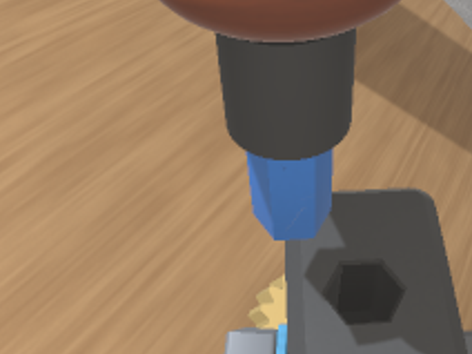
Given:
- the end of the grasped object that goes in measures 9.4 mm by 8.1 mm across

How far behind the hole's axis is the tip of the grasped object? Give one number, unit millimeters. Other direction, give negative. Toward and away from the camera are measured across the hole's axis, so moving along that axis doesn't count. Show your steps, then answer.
Tip at (292, 214), hole at (364, 291)
Gap along the axis ≈ 11.3 mm
Pushed straight in, it lands at (293, 260)
Its miss has a component of 25.7 px away from the viewer
Scale that way ≈ 6.41 px/mm
Offset = 25.7 / 6.41 = 4.0 mm
Answer: 4.0
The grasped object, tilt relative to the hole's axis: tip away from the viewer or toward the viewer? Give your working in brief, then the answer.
If it were straight, the grasped object would be seen about 35° from end-on
It's seen about 38° from end-on
Its rear end leans 38 - 35 = 3° away from the viewer, so its tip points toward the viewer
Answer: toward
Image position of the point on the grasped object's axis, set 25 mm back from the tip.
(286, 44)
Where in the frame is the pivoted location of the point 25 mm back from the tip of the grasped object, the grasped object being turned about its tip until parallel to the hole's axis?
(289, 54)
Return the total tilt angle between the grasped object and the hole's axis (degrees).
4 degrees
